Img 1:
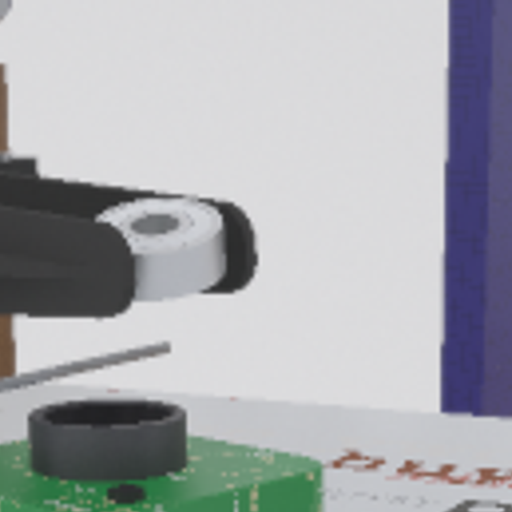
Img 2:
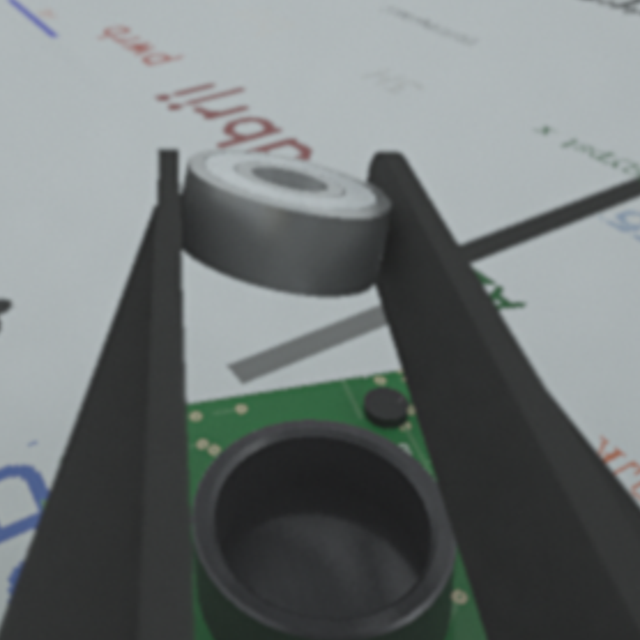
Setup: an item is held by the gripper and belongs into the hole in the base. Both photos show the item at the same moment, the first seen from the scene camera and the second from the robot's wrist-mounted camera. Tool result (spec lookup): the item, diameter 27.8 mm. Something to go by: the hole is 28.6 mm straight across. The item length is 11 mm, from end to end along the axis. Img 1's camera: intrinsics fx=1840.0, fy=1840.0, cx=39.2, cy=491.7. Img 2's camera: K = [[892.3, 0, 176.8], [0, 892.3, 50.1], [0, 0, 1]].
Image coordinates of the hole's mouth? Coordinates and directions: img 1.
[107, 412]

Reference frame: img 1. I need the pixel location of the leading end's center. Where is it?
[159, 271]

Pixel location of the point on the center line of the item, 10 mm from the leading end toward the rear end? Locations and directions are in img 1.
[155, 227]

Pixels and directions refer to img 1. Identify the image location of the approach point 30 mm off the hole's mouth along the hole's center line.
[104, 274]

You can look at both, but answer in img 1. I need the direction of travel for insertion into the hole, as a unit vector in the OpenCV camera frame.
[0.03, 0.97, 0.23]

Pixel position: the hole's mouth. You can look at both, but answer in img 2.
[320, 512]

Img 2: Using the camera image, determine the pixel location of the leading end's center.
[273, 253]

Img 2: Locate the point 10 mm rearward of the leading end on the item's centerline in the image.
[288, 182]

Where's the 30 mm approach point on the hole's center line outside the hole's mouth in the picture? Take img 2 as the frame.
[320, 326]

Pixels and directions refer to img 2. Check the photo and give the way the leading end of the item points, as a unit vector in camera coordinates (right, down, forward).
[-0.18, 0.98, 0.12]

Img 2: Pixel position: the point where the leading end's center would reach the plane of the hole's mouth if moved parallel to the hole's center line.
[277, 434]

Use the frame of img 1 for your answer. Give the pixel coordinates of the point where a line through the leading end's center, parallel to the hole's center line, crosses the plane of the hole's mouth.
[160, 419]

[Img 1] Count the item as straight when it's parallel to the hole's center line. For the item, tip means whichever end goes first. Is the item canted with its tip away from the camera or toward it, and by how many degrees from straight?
Tip away from the camera, 19°

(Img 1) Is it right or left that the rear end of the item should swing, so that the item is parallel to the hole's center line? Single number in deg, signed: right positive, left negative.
4

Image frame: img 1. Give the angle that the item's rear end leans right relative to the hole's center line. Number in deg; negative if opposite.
-4

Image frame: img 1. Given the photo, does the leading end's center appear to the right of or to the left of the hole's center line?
Right

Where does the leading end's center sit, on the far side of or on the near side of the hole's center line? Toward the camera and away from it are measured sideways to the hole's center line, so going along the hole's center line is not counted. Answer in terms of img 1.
Near side

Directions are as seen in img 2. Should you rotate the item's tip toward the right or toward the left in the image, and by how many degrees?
Toward the right, 12°

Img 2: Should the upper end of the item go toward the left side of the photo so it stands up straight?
Yes

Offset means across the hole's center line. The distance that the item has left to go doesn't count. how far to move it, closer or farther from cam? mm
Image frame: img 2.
closer, 13.4 mm
